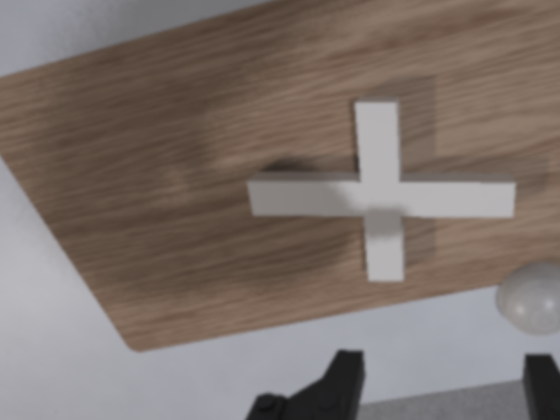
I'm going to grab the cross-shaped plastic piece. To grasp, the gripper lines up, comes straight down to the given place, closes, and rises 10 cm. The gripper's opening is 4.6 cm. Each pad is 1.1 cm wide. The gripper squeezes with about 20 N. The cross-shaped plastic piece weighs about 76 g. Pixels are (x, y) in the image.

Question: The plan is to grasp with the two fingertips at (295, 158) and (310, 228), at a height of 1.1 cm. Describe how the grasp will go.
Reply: It's held firmly, and lifts cleanly.
